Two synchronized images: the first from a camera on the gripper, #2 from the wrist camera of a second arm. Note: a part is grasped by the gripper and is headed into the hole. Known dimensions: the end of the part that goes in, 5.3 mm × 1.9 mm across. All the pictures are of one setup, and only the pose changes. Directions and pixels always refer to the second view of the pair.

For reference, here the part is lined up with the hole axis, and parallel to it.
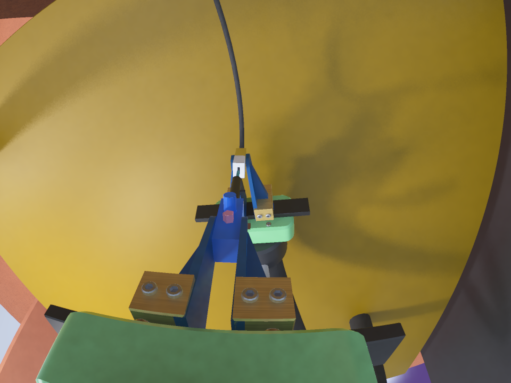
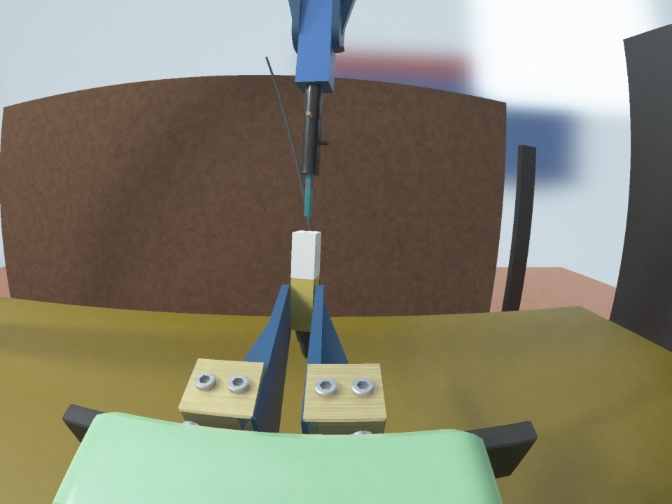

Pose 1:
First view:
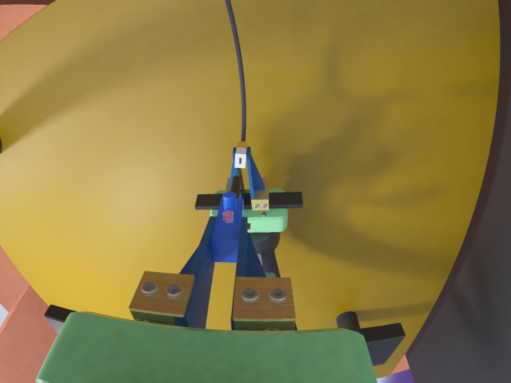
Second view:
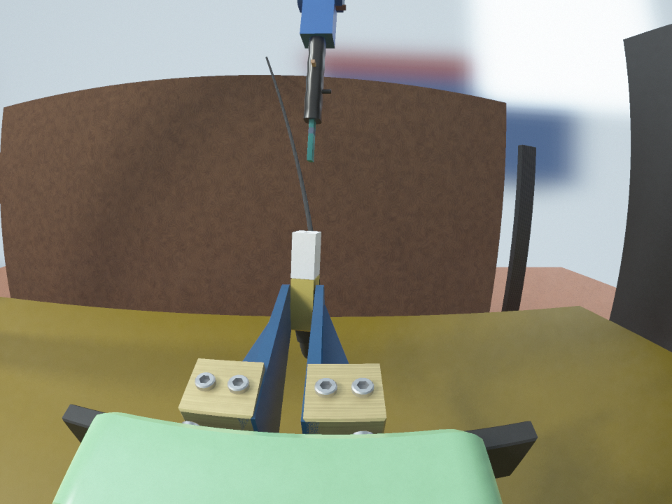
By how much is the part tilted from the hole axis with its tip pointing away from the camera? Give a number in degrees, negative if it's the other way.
0
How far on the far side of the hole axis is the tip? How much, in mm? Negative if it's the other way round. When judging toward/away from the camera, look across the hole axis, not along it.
+0.1
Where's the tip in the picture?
(310, 161)
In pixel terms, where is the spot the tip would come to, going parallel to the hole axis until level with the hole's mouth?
(307, 232)
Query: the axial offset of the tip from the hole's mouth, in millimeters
26.1

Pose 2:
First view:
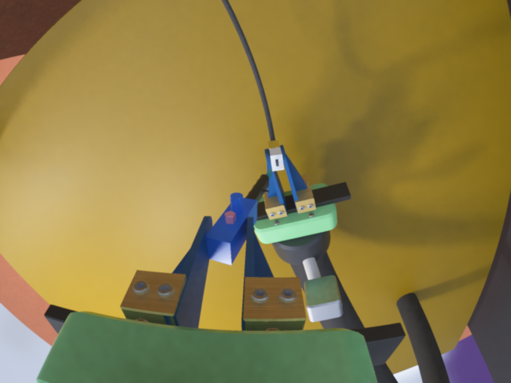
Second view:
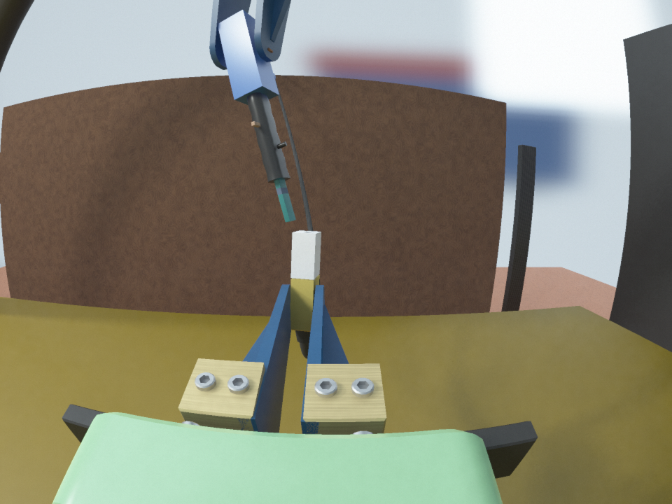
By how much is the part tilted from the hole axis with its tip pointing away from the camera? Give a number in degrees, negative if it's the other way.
-5
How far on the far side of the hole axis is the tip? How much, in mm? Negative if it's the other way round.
-3.1
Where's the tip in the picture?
(290, 221)
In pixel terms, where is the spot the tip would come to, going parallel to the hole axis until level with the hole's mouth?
(290, 232)
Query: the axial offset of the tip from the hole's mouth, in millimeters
3.9

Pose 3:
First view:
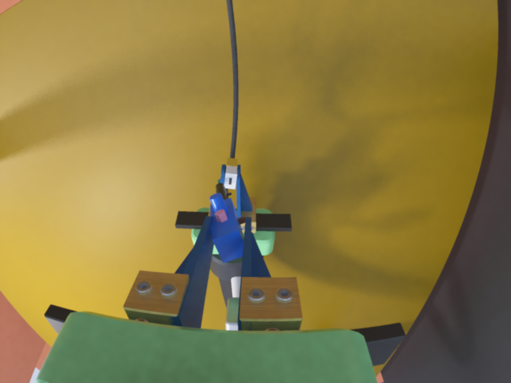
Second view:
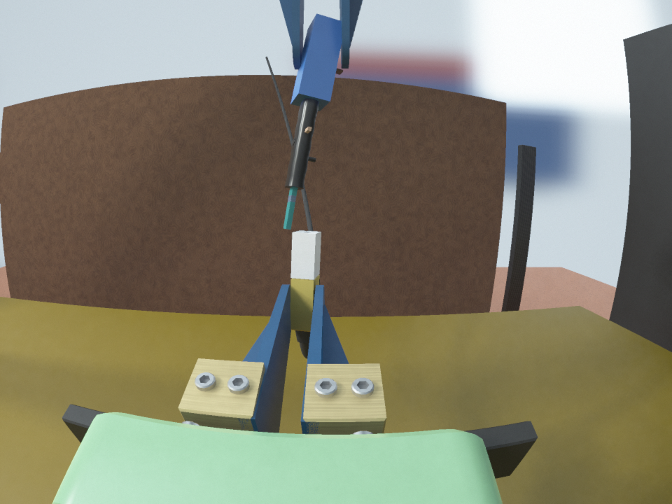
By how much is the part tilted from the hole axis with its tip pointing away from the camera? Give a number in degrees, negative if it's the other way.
-3
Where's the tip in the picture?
(286, 229)
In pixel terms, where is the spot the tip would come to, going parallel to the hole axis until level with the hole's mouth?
(286, 231)
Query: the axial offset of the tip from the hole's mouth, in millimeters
0.8

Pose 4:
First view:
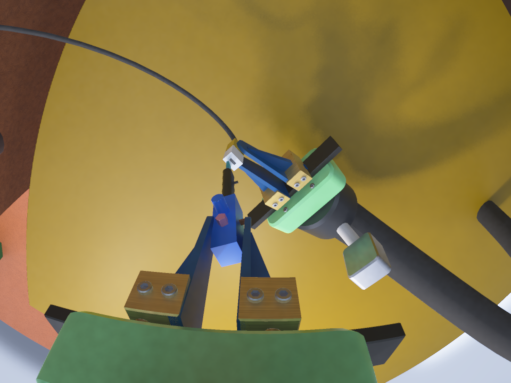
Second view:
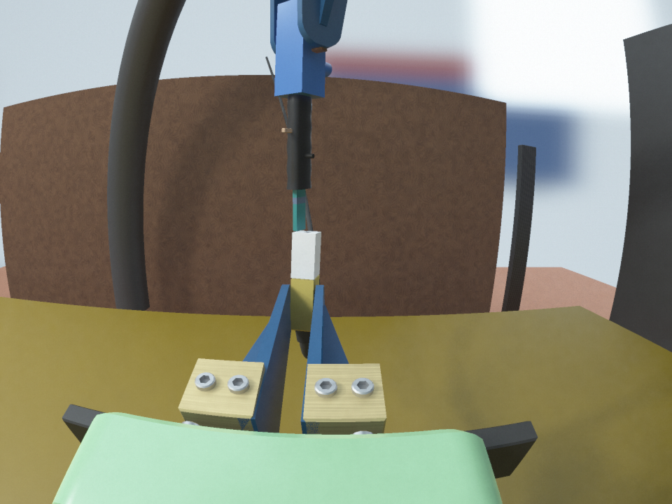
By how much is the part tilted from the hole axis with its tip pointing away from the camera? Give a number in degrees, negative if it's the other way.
+8
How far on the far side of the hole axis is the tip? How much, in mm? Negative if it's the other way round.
+1.4
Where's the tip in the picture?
(299, 230)
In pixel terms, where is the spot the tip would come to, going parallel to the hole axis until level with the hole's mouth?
(299, 231)
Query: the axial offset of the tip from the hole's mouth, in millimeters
0.5

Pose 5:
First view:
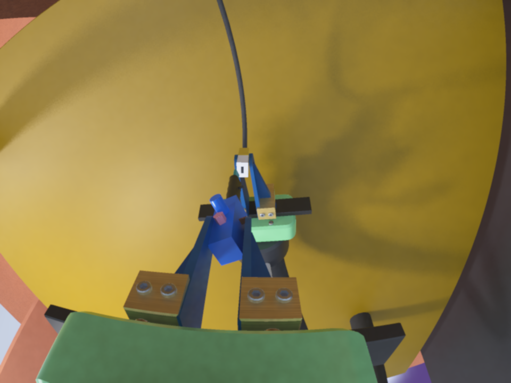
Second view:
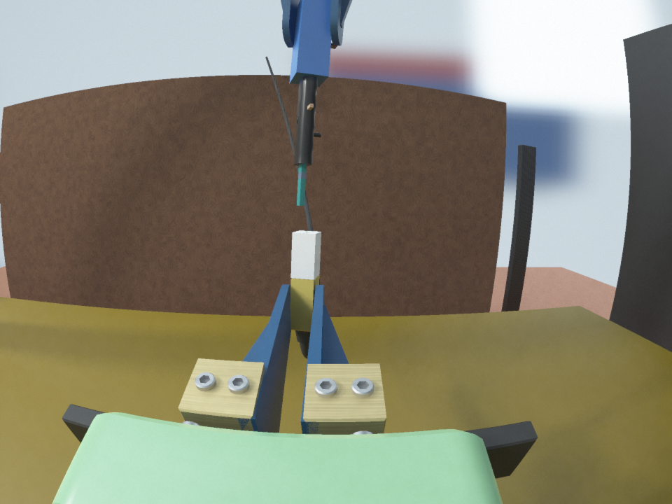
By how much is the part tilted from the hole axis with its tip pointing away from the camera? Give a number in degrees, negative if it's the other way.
+1
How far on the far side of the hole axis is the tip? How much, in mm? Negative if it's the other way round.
+2.9
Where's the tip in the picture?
(300, 205)
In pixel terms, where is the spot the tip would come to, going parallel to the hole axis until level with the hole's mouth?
(299, 231)
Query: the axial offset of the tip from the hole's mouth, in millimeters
9.6
